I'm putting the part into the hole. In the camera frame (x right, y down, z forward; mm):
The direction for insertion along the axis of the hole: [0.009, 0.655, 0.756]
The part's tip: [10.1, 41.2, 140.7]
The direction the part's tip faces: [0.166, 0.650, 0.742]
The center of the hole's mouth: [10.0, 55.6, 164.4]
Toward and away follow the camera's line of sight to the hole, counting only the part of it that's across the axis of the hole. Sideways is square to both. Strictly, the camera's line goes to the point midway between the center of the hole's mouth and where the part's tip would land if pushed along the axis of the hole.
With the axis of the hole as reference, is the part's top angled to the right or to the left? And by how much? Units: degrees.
left, 9°
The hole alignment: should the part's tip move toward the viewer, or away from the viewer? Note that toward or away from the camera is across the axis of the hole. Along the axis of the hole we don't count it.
away
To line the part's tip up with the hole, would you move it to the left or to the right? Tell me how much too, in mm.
left, 1 mm
